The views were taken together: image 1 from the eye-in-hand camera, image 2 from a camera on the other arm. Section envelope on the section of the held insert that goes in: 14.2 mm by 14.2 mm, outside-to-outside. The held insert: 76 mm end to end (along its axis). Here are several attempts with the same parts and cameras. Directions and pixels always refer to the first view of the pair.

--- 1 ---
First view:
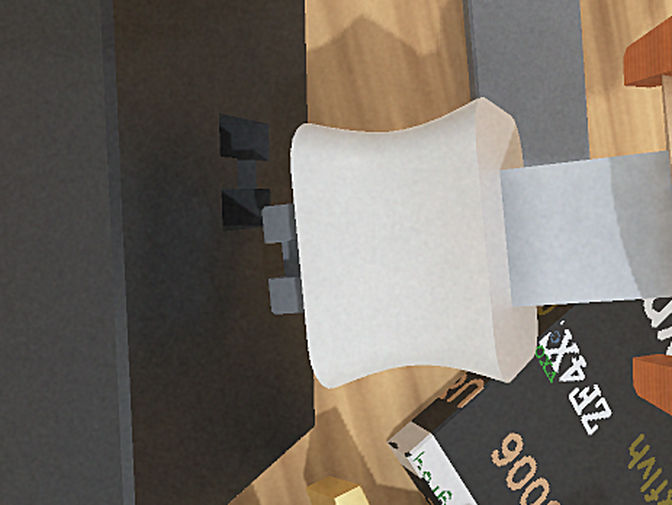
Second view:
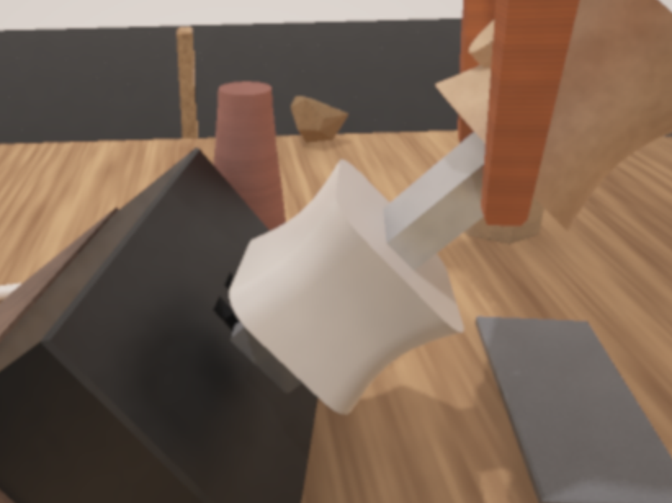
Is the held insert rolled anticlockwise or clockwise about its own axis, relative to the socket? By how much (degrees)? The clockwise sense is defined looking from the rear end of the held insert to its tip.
Clockwise, 2.5°

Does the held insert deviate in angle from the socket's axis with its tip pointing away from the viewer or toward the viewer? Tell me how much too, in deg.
Away, 6.2°

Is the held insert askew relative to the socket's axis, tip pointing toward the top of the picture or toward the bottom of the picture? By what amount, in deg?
Down, 5.5°

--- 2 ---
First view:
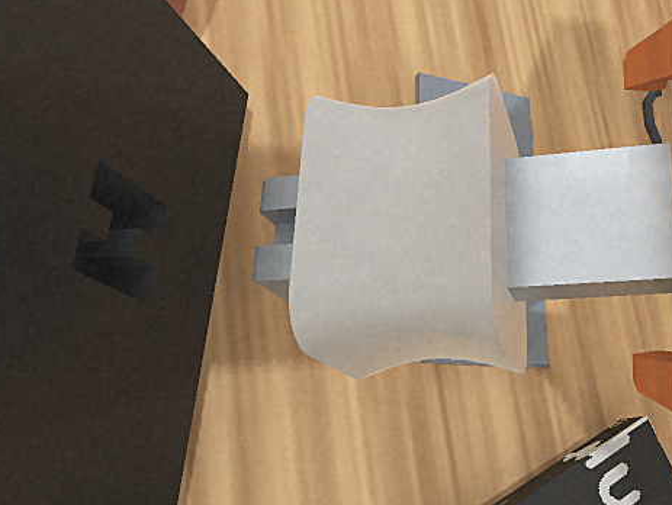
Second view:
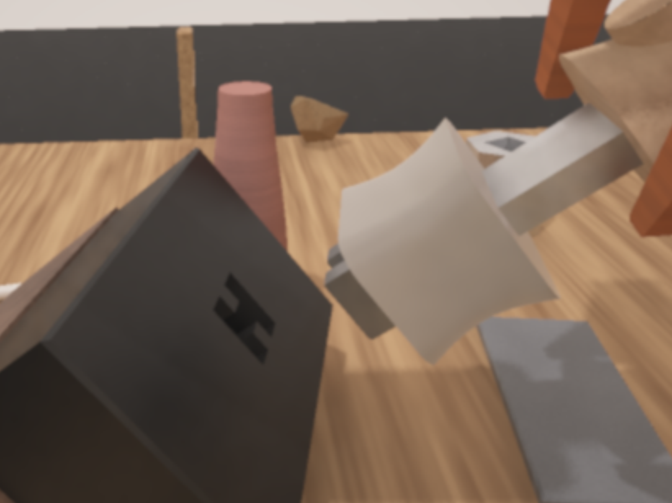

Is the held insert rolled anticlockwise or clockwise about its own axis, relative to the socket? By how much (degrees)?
Anticlockwise, 0.8°

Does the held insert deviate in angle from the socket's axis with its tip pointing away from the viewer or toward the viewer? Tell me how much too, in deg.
Toward, 1.0°

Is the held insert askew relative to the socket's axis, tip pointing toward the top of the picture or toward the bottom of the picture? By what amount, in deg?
Down, 2.1°

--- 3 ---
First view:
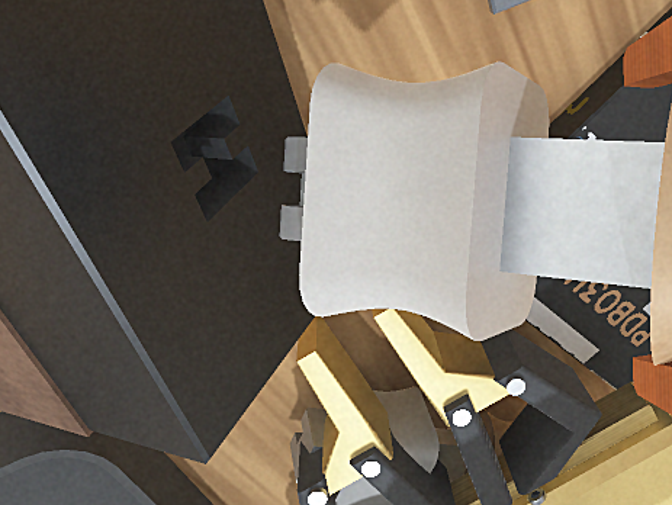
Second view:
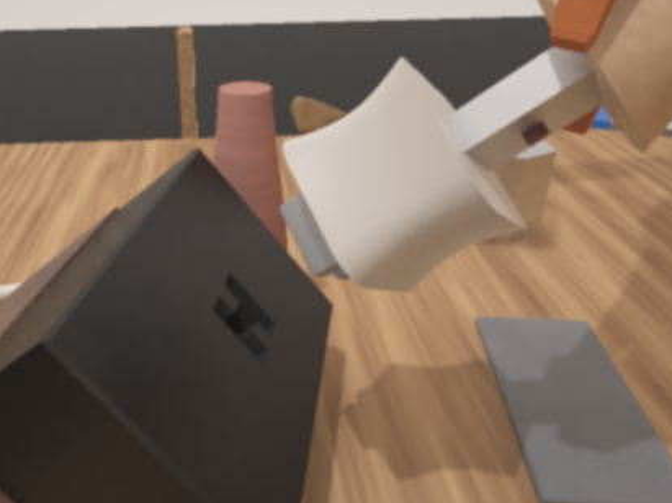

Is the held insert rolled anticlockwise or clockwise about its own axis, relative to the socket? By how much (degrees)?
Clockwise, 36.6°

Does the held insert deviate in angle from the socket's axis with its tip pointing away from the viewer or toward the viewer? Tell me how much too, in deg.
Toward, 0.4°

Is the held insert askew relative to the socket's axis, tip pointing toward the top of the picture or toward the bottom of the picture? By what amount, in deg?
Down, 0.8°
